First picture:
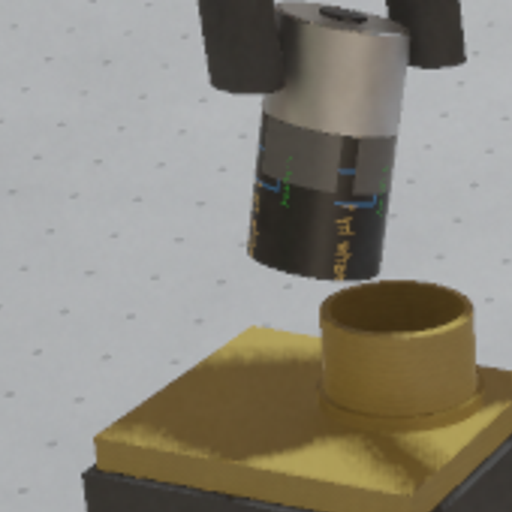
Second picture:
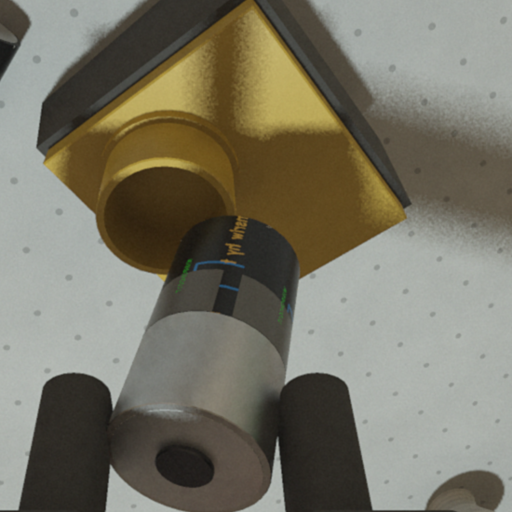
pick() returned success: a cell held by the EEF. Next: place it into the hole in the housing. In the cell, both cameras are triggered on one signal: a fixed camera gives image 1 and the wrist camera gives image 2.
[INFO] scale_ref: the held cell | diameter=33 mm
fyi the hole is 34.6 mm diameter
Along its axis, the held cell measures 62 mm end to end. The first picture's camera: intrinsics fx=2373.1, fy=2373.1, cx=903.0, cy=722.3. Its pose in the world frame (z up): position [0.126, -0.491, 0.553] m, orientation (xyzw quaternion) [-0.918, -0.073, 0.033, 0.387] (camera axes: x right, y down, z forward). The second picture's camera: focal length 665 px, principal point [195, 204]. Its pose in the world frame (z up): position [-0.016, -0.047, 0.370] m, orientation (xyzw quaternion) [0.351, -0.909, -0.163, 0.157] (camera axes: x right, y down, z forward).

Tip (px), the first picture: [313, 262]
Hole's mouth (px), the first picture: [396, 307]
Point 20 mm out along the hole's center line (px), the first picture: [392, 233]
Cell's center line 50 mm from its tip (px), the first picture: [337, 63]
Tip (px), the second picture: [237, 266]
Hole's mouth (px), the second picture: [165, 220]
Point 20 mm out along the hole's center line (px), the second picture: [162, 264]
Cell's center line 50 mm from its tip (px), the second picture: [197, 417]
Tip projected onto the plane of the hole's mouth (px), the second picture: [235, 236]
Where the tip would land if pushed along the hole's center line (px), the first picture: [317, 314]
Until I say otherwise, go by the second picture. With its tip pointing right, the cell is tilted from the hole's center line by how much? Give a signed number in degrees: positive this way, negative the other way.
12
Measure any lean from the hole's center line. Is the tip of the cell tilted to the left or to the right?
The tip is tilted to the right.
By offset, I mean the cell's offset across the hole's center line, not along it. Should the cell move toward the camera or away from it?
toward
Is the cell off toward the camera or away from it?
away
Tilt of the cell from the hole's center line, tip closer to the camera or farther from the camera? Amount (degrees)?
Closer, 1 deg
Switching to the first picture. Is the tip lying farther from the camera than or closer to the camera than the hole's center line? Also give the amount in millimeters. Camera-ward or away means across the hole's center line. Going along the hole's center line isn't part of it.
Closer, 3.1 mm
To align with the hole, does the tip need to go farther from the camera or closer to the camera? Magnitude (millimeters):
Farther, 3.1 mm
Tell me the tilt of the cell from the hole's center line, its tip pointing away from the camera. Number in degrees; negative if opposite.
-6
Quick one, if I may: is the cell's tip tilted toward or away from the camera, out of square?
Toward
